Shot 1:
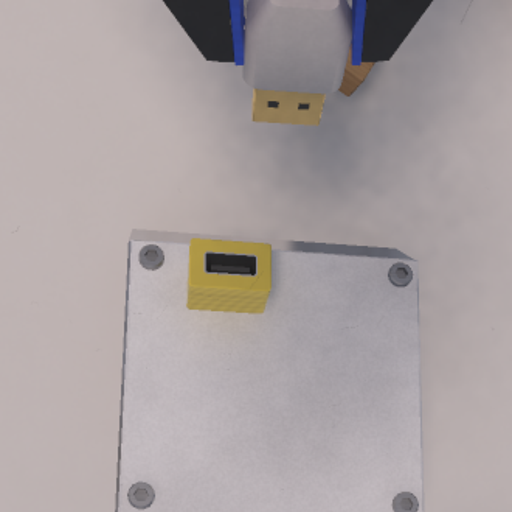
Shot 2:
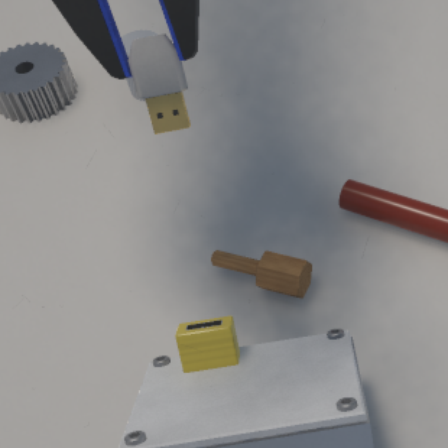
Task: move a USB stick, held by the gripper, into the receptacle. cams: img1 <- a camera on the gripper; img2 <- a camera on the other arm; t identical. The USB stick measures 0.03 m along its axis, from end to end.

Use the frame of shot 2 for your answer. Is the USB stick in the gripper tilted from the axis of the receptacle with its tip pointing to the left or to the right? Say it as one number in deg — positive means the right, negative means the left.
3
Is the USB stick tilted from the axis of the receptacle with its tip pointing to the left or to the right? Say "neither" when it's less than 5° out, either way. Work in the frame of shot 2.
neither
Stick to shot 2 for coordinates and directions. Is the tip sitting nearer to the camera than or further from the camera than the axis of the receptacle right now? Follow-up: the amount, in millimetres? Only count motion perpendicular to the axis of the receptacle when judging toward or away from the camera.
4 mm nearer
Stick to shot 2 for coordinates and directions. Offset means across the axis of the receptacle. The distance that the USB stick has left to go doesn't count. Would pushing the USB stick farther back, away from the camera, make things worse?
No
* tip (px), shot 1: (285, 113)
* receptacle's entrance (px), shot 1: (230, 264)
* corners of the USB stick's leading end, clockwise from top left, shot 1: (252, 99), (319, 104), (319, 126), (251, 122)
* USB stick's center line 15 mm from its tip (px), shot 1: (293, 59)
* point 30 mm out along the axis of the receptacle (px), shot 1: (242, 205)
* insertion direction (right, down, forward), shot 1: [-0.15, 0.23, 0.96]
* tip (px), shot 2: (173, 130)
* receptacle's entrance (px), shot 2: (204, 325)
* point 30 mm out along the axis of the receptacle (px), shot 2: (187, 247)
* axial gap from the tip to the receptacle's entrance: 71 mm
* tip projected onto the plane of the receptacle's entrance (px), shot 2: (214, 327)
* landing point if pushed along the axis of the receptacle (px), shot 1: (246, 279)
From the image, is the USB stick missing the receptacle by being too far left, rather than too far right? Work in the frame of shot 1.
No
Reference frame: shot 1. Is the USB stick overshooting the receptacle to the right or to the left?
right
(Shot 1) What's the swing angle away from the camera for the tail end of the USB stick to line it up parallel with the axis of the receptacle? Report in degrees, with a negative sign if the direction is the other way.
1
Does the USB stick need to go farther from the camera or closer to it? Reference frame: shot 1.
Farther from the camera, by 3 mm.
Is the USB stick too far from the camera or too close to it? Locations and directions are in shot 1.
Too close to the camera, by 3 mm.
